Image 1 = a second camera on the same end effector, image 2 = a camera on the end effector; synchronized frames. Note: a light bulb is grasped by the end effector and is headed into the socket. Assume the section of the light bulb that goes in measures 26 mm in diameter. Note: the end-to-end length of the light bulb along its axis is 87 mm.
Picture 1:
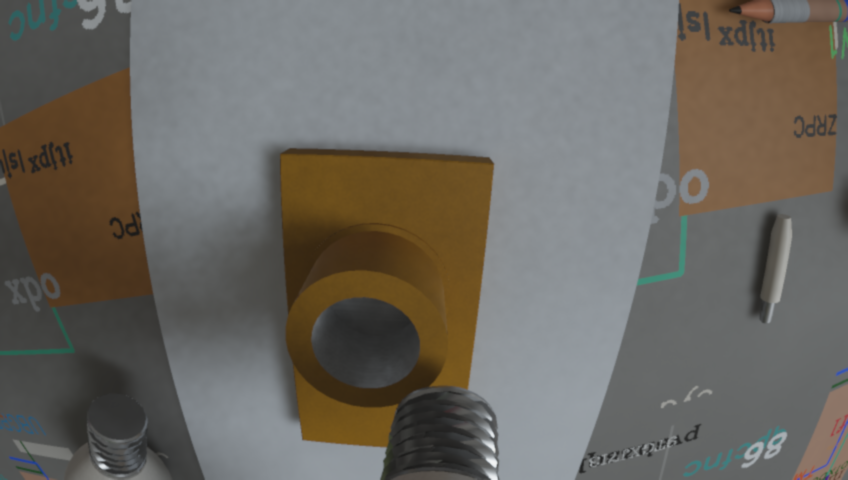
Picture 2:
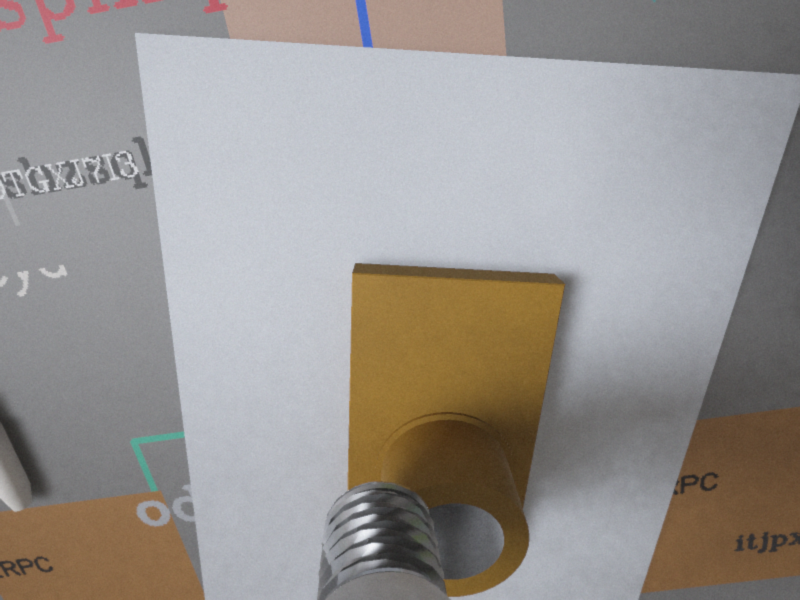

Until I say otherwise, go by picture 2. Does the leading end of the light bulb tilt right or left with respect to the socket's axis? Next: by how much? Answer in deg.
Left, 5°
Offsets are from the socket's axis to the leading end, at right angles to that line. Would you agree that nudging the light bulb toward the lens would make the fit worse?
Yes
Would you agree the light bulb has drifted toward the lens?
Yes
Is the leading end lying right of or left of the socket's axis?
Left
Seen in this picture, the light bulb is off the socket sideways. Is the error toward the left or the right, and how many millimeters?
Toward the left, 18.8 mm
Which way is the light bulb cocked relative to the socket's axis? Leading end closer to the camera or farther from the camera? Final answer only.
Farther
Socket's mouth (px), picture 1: [365, 345]
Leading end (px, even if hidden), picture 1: [445, 420]
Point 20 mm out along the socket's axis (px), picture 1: [355, 397]
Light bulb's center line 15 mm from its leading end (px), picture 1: [441, 467]
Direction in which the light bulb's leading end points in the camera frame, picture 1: [0.09, -0.41, 0.91]
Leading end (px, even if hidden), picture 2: [378, 524]
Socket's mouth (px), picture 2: [453, 542]
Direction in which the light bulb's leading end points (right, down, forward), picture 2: [-0.09, -0.28, 0.96]
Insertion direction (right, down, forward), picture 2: [0.00, -0.35, 0.94]
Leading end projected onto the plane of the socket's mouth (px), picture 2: [379, 495]
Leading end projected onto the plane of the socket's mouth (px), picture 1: [443, 396]
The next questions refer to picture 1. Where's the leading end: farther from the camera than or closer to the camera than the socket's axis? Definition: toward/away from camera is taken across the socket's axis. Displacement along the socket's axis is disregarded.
Farther
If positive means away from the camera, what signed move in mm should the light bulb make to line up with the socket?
-14.9 mm
